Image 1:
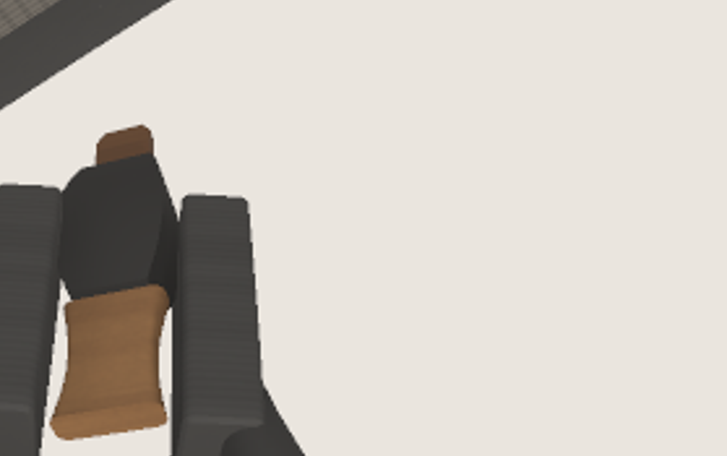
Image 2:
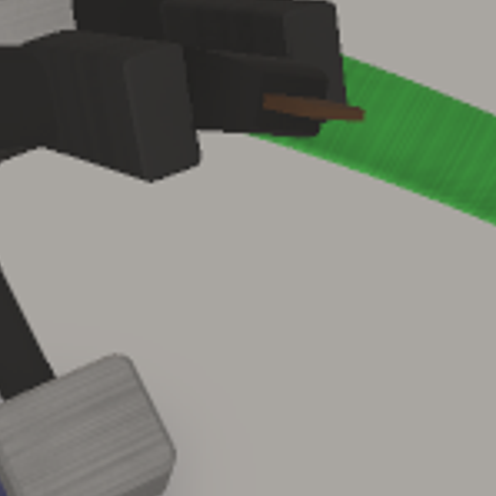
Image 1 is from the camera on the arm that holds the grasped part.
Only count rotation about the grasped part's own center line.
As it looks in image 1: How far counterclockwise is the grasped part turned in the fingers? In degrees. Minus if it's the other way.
20
